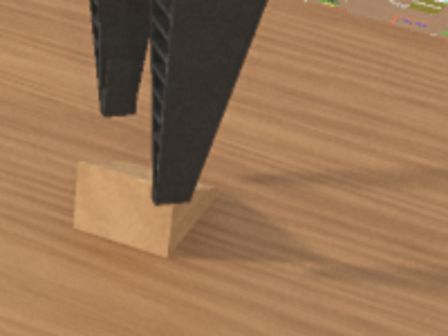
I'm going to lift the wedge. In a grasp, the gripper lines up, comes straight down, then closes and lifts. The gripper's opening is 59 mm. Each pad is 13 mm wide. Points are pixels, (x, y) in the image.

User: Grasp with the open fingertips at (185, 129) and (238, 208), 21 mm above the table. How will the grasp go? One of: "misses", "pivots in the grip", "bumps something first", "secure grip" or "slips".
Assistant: misses
